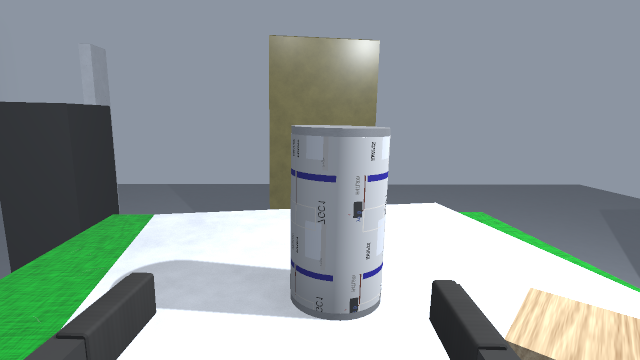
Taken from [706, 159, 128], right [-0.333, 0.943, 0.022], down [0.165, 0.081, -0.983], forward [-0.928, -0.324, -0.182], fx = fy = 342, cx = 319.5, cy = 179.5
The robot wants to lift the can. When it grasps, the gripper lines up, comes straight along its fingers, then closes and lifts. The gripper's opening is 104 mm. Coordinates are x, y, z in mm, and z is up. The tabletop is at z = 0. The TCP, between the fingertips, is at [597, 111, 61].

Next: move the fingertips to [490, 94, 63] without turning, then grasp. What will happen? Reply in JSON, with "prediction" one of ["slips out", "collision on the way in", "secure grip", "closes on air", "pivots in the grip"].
{"prediction": "secure grip"}

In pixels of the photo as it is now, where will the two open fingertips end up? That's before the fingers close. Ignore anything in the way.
[257, 212] and [409, 215]

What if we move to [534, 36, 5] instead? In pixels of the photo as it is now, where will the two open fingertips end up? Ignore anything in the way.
[145, 305] and [304, 309]

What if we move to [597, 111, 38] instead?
[159, 347] and [425, 354]

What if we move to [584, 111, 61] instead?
[179, 278] and [431, 285]

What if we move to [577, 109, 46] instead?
[187, 301] and [422, 307]

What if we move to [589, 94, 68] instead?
[135, 260] and [387, 266]

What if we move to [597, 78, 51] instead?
[94, 300] and [345, 307]

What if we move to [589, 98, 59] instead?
[146, 282] and [397, 288]
